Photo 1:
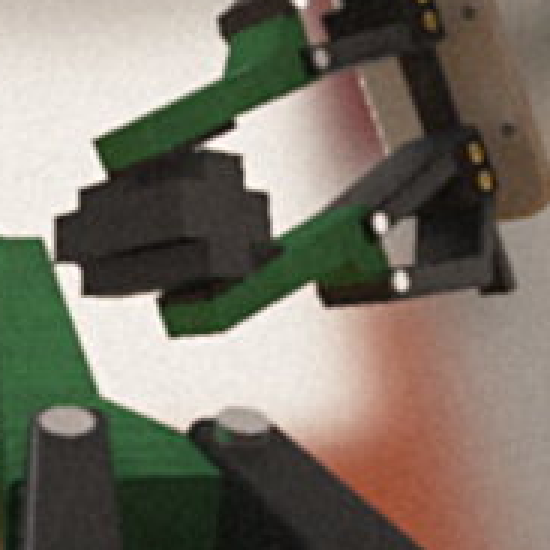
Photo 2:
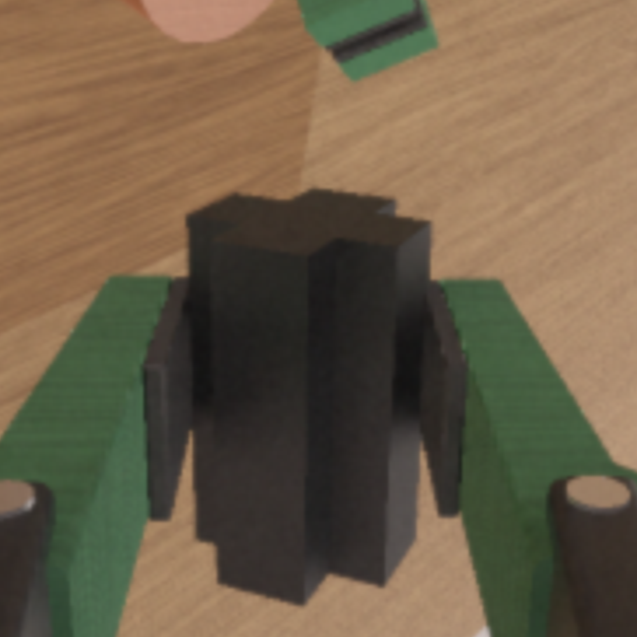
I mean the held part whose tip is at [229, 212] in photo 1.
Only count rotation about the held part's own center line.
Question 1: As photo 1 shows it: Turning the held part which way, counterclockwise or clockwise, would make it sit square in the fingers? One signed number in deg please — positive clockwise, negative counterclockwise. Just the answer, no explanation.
-24.9
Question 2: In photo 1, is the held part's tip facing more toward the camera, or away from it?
Toward
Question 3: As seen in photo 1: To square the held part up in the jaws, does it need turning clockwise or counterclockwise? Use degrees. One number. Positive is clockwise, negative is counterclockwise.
-24.9
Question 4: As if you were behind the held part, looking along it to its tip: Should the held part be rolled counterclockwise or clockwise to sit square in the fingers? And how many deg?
Clockwise, 24.9°
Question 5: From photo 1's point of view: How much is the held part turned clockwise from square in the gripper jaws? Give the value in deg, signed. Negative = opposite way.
24.9
